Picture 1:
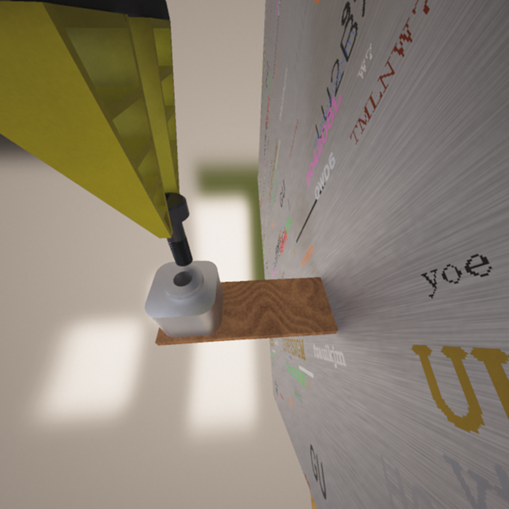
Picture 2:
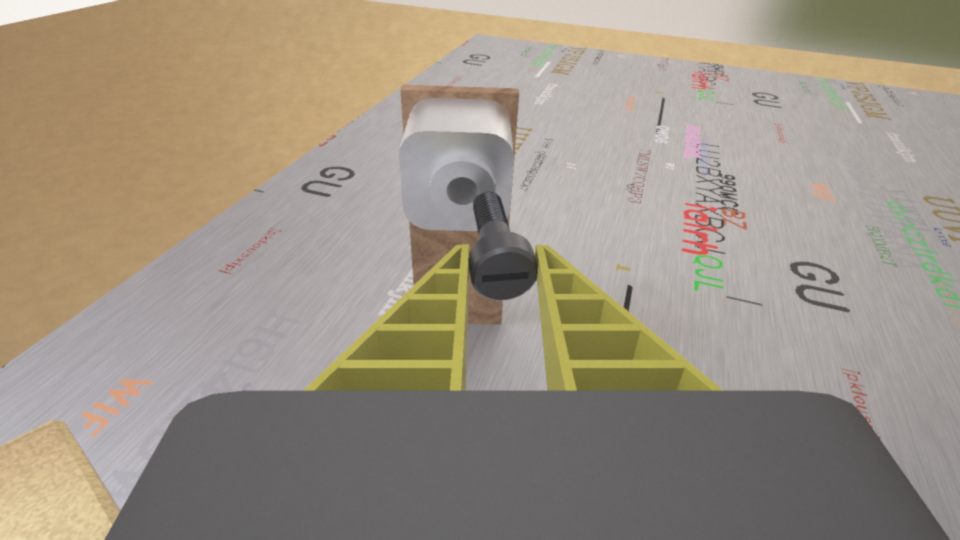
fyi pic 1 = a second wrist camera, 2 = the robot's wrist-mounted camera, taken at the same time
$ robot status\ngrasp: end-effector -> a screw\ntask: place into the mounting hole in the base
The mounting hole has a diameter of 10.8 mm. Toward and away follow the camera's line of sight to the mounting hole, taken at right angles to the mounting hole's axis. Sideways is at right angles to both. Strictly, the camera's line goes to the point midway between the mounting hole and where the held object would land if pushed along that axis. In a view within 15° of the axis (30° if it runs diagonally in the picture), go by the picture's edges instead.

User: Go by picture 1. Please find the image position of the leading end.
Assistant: x=184, y=261

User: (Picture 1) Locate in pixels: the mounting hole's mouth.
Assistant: x=182, y=278

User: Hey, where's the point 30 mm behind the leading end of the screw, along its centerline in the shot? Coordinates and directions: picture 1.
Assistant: x=169, y=216

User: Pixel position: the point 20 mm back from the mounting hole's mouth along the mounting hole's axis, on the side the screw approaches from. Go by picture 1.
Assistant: x=172, y=256

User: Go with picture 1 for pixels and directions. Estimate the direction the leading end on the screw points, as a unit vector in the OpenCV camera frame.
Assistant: [-0.01, 0.75, 0.66]

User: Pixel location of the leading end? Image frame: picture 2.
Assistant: x=487, y=203

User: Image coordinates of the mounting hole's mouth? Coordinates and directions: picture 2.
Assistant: x=462, y=191

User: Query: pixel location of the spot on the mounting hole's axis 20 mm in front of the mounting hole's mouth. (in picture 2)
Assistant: x=460, y=223

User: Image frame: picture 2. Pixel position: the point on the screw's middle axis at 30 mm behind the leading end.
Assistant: x=500, y=258

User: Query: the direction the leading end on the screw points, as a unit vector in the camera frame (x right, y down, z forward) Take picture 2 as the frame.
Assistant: [-0.12, -0.62, 0.78]

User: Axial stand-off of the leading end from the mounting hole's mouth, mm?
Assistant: 5.8 mm

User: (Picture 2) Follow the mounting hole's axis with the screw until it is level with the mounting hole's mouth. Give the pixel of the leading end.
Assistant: x=487, y=194

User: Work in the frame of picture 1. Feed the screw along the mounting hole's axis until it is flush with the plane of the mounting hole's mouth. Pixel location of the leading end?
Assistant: x=187, y=267

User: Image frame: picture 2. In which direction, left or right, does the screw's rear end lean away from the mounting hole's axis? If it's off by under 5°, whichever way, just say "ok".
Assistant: Right

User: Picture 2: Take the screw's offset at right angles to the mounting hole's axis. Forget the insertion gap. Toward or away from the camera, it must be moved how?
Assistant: Toward the camera

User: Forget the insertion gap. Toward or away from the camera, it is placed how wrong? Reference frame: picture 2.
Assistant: Too far away from the camera

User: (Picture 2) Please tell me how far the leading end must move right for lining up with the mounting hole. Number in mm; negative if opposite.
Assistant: -8.4

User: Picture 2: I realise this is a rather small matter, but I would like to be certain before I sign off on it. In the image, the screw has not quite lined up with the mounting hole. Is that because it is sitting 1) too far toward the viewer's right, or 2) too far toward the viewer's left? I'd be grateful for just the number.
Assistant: 1

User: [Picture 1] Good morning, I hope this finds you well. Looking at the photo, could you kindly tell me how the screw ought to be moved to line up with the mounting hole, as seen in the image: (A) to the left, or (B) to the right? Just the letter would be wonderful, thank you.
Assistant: A
